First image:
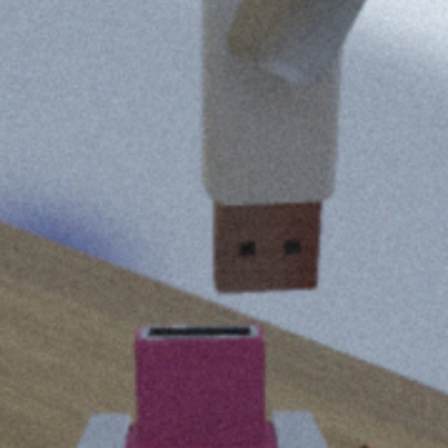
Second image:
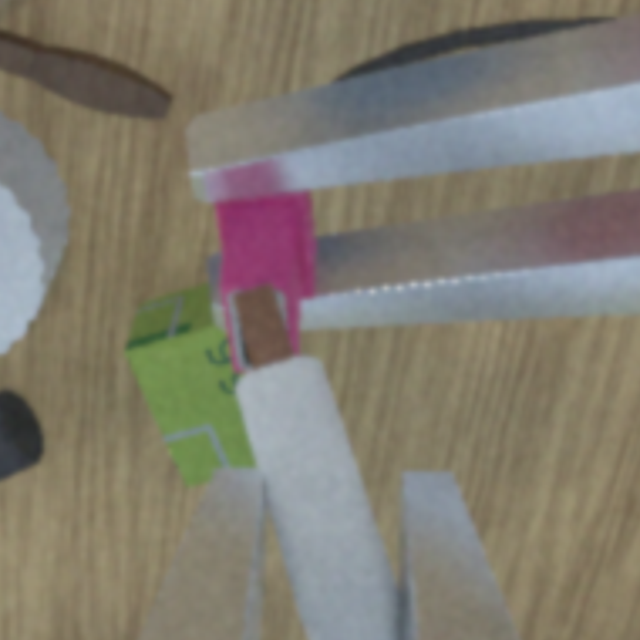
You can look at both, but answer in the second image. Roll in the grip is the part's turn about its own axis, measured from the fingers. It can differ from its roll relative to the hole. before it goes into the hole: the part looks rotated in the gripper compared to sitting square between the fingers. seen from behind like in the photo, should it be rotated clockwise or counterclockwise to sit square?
clockwise

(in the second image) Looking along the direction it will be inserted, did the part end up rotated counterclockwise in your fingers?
Yes

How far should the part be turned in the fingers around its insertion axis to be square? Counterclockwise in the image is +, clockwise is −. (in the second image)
-11°

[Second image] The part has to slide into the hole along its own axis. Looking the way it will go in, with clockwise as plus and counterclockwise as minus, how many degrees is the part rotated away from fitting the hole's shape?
-7°

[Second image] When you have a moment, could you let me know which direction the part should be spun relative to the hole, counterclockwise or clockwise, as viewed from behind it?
Clockwise

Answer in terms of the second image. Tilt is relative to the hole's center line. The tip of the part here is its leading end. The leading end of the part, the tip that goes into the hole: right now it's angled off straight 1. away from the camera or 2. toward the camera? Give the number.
1

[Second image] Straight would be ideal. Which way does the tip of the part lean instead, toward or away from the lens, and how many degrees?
Away from the lens, 3°

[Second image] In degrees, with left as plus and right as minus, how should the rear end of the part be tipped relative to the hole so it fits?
+15°

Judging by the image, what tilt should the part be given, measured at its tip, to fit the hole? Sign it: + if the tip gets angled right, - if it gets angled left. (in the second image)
15°

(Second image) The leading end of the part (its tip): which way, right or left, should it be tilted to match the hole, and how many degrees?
Right, 15°

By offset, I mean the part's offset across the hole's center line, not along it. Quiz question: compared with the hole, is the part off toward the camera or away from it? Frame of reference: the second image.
Toward it
